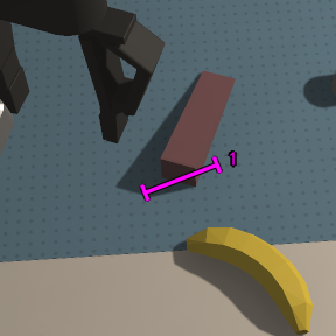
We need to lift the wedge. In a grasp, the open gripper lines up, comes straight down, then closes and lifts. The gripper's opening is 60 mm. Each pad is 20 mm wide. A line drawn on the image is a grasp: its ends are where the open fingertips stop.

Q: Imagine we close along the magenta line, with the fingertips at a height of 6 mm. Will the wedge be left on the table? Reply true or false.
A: true
